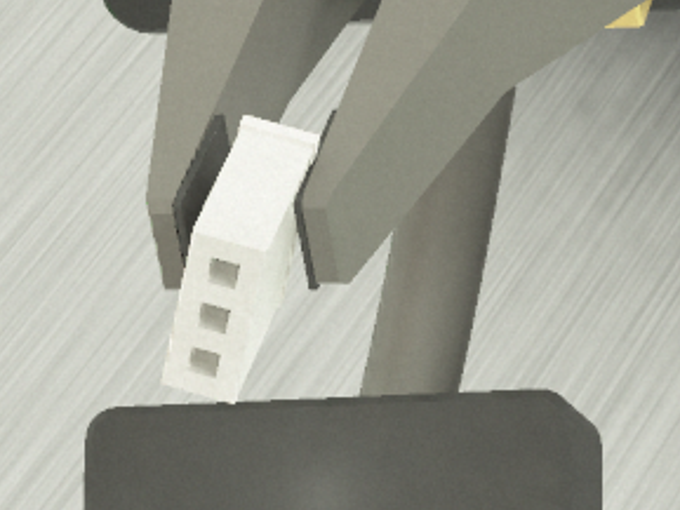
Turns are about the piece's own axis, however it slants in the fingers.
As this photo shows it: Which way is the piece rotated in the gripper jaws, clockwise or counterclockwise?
clockwise

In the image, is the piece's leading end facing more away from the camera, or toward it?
toward

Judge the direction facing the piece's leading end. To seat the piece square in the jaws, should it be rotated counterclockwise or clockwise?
counterclockwise

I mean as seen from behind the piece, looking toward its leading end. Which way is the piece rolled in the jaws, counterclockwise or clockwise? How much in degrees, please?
20° counterclockwise
